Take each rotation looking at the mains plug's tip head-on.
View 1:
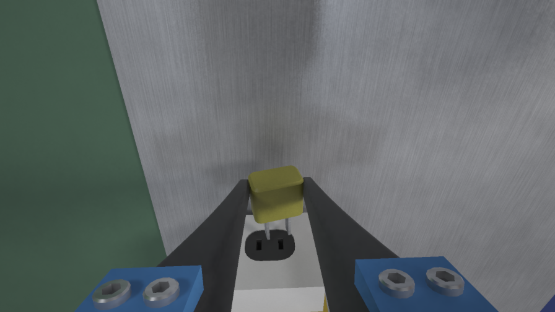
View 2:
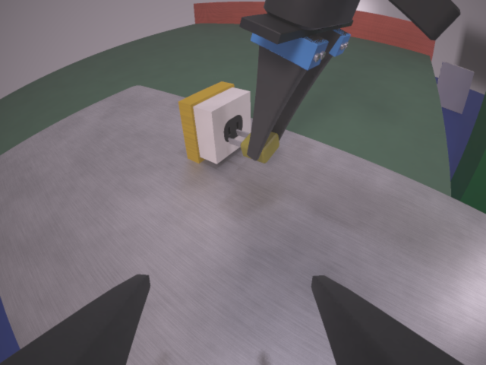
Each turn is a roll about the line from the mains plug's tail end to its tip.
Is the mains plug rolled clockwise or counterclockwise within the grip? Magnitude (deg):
clockwise, 13.5 degrees
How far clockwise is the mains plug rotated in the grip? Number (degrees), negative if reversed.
13.5
